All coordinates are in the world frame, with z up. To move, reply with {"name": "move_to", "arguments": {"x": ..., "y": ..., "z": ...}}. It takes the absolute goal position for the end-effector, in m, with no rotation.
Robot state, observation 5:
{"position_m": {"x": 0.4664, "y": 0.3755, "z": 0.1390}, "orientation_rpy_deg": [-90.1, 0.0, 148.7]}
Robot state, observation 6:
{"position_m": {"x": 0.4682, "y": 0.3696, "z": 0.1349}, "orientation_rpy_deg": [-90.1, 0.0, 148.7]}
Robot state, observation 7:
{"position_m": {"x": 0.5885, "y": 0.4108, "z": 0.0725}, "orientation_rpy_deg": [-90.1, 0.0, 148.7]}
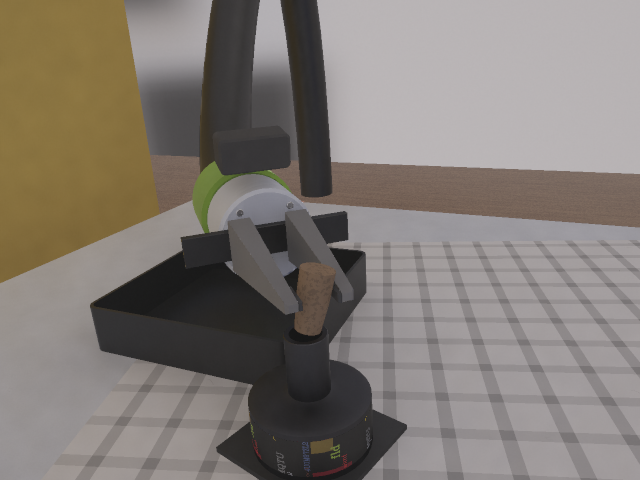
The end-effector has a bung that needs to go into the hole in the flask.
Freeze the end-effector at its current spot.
{"name": "move_to", "arguments": {"x": 0.5885, "y": 0.4108, "z": 0.0725}}
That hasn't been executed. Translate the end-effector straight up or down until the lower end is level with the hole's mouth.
{"name": "move_to", "arguments": {"x": 0.5885, "y": 0.4108, "z": 0.0708}}
